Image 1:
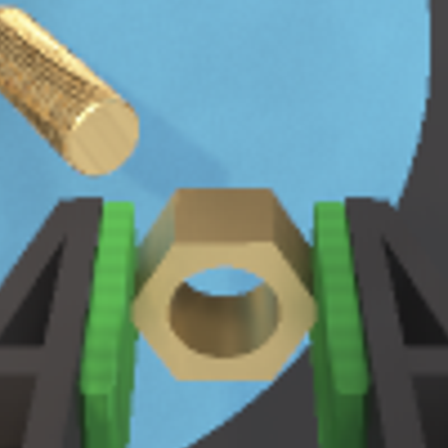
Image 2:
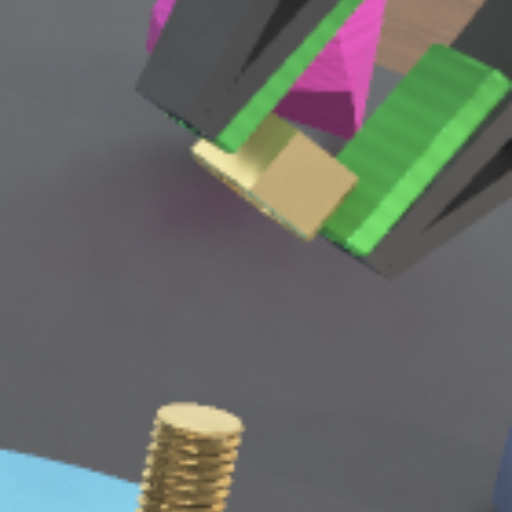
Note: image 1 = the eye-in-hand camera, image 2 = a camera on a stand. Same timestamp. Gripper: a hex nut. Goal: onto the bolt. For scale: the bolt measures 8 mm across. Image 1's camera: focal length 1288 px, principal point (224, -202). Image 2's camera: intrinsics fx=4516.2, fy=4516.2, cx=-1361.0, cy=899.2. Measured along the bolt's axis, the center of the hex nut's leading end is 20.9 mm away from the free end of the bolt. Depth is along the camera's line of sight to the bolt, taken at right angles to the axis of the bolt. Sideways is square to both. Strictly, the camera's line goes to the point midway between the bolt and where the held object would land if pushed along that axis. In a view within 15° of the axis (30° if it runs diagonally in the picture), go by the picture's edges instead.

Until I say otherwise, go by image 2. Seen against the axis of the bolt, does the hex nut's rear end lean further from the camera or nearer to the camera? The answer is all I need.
further

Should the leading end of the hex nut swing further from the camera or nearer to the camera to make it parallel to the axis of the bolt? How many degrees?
17° further

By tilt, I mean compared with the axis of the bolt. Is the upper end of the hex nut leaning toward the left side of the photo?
No

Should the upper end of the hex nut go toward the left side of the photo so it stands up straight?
Yes

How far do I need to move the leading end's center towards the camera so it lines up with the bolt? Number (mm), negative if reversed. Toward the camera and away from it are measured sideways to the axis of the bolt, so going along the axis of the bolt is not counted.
0.0
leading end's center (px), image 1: (224, 253)
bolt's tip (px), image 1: (105, 139)
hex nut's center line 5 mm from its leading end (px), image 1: (224, 296)
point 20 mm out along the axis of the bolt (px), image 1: (217, 247)
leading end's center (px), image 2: (249, 198)
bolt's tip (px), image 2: (200, 417)
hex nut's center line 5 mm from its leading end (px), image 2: (286, 154)
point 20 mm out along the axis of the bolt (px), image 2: (247, 208)
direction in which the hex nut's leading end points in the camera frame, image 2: [-0.58, 0.76, 0.28]
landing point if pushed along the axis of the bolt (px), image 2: (199, 417)
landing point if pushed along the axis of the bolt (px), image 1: (105, 139)

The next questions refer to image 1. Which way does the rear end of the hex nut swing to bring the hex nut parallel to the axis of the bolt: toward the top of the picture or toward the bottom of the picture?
up

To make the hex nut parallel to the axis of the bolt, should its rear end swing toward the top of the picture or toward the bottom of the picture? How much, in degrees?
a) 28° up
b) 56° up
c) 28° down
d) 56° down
a
